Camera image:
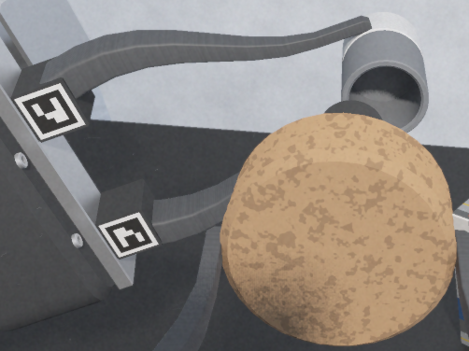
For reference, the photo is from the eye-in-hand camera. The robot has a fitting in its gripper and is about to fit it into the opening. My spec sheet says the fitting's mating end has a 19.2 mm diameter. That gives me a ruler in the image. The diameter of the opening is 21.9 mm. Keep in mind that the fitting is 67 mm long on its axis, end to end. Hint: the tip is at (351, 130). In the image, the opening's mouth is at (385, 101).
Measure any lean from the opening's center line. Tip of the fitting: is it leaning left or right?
Right.
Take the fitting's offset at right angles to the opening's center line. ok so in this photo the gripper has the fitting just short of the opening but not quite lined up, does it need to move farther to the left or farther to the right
farther to the right
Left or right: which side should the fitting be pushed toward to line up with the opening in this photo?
right
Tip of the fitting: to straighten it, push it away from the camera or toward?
Toward
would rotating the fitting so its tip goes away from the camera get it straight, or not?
no
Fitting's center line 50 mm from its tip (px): (341, 219)
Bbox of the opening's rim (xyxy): [349, 68, 421, 132]
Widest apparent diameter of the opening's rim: 73 px
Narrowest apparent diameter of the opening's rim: 65 px
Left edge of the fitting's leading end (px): (319, 131)
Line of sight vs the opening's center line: 28 degrees
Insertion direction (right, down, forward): [0.00, -0.63, 0.77]
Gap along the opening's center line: 16.9 mm
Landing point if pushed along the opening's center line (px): (351, 102)
